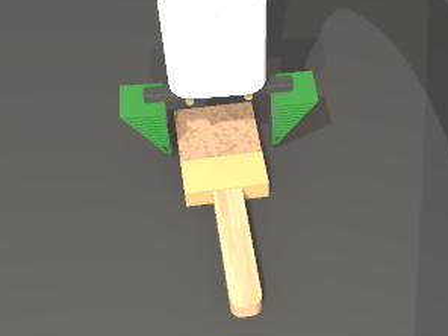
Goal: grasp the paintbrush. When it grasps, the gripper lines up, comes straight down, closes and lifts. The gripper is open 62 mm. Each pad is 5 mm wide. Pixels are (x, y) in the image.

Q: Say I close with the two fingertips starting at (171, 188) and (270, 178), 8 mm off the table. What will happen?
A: It's held firmly, and lifts cleanly.
